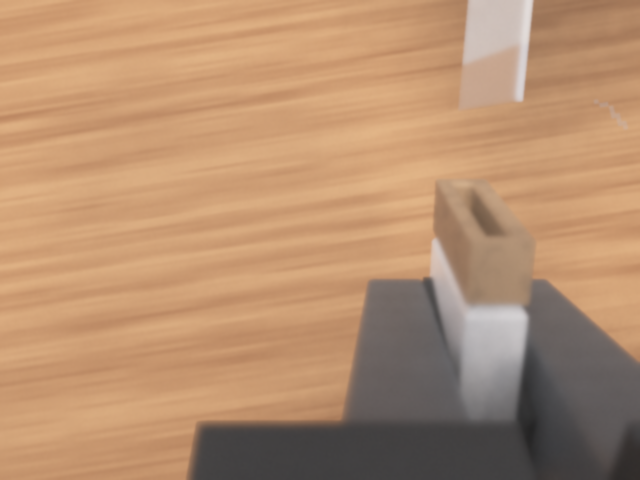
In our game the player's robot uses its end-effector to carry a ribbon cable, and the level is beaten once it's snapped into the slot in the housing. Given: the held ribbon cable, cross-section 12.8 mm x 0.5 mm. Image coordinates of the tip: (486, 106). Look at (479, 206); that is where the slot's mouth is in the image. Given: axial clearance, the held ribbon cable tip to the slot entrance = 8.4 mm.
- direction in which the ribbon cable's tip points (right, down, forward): [-0.07, 0.99, 0.12]
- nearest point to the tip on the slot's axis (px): (487, 106)
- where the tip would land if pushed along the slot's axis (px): (478, 205)
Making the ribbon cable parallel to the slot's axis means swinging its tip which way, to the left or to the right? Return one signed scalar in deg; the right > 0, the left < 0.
+1
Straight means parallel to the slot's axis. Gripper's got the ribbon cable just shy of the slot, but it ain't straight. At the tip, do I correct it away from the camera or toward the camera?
Away
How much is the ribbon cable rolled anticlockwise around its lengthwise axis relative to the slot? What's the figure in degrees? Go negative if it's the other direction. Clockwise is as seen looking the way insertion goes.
+7
